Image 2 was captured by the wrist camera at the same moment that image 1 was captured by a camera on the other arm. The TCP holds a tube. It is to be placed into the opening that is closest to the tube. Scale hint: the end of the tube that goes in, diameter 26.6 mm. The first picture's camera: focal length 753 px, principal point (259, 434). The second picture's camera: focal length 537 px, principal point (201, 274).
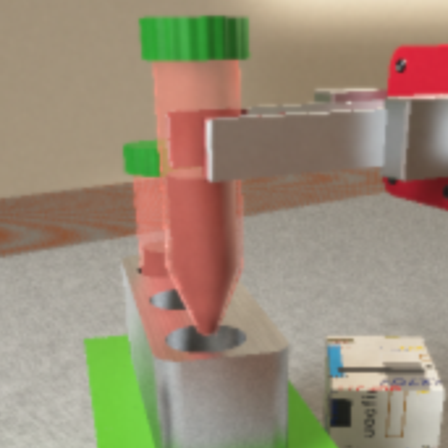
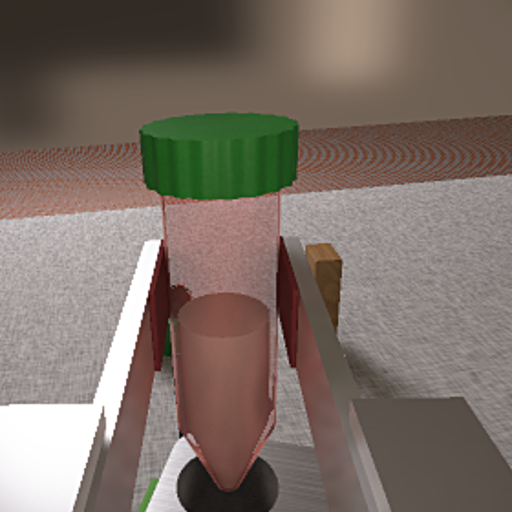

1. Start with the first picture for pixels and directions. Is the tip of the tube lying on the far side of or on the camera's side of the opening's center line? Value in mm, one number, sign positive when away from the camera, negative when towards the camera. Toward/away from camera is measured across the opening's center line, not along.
0.7
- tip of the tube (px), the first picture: (208, 332)
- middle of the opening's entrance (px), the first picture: (205, 338)
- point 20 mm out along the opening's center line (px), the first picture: (203, 284)
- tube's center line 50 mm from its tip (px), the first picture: (201, 191)
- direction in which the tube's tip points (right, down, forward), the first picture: [0.01, 0.88, 0.47]
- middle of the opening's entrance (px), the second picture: (227, 484)
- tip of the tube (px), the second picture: (228, 482)
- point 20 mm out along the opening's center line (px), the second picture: (225, 431)
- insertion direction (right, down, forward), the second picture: [0.04, 0.91, 0.42]
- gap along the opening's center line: 1.9 mm
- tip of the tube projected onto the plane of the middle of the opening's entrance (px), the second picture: (228, 487)
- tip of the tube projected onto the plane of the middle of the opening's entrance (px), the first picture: (208, 337)
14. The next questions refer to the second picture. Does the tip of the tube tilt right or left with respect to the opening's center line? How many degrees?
0 degrees
